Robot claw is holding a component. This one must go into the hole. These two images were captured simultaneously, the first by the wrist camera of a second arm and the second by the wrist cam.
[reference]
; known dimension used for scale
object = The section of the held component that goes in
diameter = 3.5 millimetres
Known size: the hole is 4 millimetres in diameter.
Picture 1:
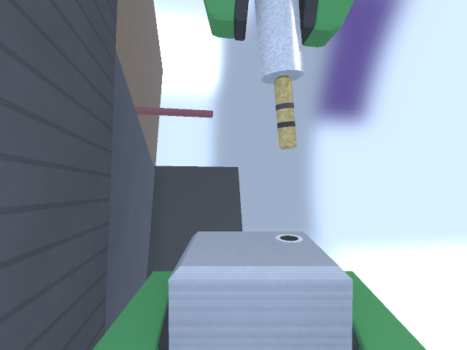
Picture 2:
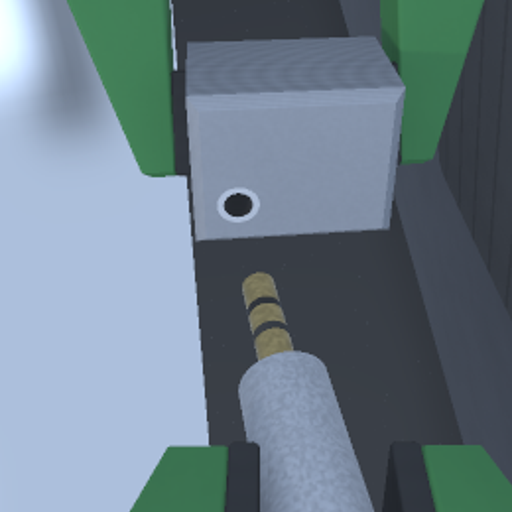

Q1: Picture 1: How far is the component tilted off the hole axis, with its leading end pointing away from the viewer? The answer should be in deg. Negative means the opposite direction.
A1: 3

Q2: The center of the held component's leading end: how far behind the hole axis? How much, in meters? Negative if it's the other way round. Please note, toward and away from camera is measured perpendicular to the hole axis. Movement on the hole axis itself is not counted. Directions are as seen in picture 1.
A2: -0.0036

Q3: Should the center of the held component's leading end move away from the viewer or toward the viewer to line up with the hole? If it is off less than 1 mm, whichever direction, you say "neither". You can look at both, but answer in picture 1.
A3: Away

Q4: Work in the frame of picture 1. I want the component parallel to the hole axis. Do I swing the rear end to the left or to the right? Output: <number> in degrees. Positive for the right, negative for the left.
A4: 5
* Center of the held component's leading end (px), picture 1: (288, 148)
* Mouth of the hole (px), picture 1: (289, 238)
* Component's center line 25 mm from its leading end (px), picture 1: (277, 19)
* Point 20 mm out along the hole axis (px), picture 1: (289, 144)
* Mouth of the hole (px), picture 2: (238, 205)
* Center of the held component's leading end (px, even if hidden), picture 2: (257, 282)
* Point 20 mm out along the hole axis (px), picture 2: (248, 313)
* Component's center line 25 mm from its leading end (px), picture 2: (312, 498)
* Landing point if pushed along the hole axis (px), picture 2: (245, 183)
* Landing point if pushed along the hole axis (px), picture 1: (287, 243)

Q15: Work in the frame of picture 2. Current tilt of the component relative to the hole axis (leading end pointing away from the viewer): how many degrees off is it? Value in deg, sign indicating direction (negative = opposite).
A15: 1
